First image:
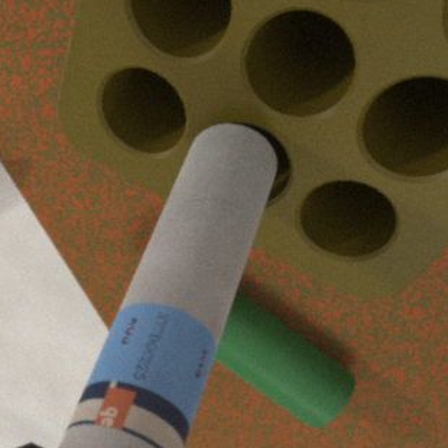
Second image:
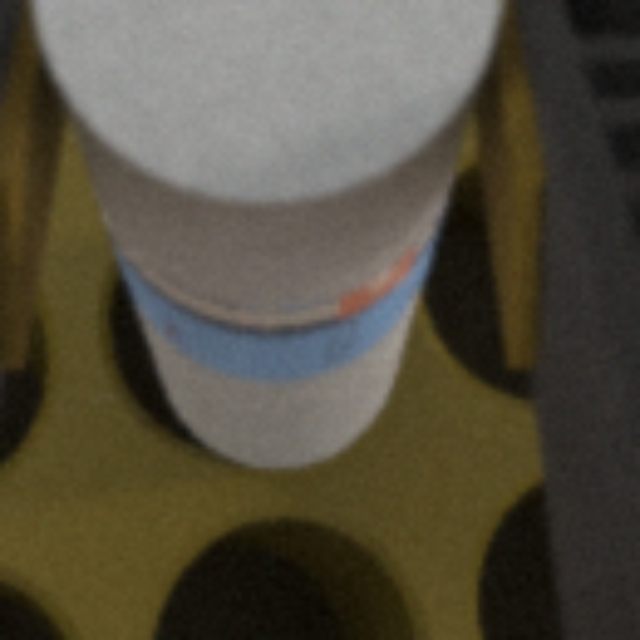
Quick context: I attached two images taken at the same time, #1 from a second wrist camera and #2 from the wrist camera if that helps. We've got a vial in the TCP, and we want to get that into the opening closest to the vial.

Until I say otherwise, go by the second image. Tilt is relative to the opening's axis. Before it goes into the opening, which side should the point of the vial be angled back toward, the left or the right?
It should be angled back toward the left.
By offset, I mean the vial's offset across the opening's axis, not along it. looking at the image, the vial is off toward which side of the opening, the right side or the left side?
the right side
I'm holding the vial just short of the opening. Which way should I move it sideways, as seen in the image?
Left.
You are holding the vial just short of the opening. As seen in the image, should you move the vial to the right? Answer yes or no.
No
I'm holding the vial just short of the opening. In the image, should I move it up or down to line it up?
up
